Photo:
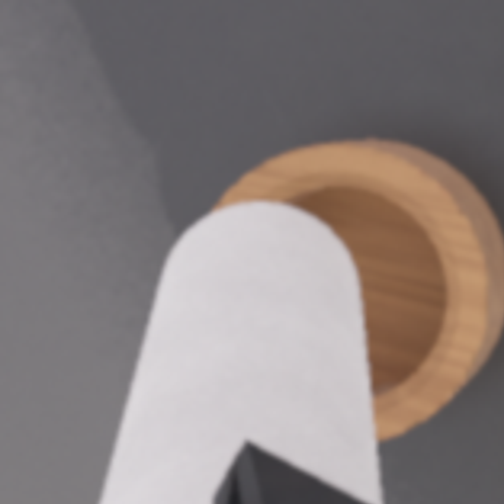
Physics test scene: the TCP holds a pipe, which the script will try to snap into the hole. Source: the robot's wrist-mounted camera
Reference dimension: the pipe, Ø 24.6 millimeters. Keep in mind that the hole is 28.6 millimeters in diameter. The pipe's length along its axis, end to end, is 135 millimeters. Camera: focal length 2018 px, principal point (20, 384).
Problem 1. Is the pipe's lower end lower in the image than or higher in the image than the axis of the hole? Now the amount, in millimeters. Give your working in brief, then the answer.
Tip at (259, 299), hole at (334, 296)
Gap along the axis ≈ 15.2 mm
Pushed straight in, it lands at (287, 288)
Its miss has a component of 7.1 px up in the image
Scale that way ≈ 7.63 px/mm
Offset = 7.1 / 7.63 = 0.9 mm
=> 0.9 mm higher

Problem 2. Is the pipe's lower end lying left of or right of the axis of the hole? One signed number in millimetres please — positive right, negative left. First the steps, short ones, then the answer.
Tip at (259, 299), hole at (334, 296)
Gap along the axis ≈ 15.2 mm
Pushed straight in, it lands at (287, 288)
Its miss has a component of 47.5 px left
Scale that way ≈ 7.57 px/mm
Offset = 47.5 / 7.57 = 6.3 mm
=> -6.3

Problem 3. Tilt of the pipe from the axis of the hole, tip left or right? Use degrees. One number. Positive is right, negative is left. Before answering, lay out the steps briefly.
Tip at (259, 299)
50 mm back along its center line: (248, 426)
If it were straight, that would be at (140, 349)
The difference has a component of 104.2 px right
At about 9.61 px/mm, that's 104.2 / 9.61 = 10.8 mm
Its back end leans asin(10.8 / 50) = 12° that way, so its tip points left
=> -12

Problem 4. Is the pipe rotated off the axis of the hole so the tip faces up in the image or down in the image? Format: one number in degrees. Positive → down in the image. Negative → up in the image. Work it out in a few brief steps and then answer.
Tip at (259, 299)
50 mm back along its center line: (248, 426)
If it were straight, that would be at (140, 349)
The difference has a component of 74.4 px down in the image
At about 9.81 px/mm, that's 74.4 / 9.81 = 7.6 mm
Its back end leans asin(7.6 / 50) = 9° that way, so its tip points up in the image
=> -9
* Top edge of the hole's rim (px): (336, 186)
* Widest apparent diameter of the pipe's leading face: 199 px
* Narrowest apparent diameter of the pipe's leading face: 190 px
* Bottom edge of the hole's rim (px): (331, 405)
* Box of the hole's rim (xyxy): [228, 187, 444, 404]
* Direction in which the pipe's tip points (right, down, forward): [0.13, -0.29, 0.95]
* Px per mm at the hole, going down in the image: 7.7
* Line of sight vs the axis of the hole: 13°
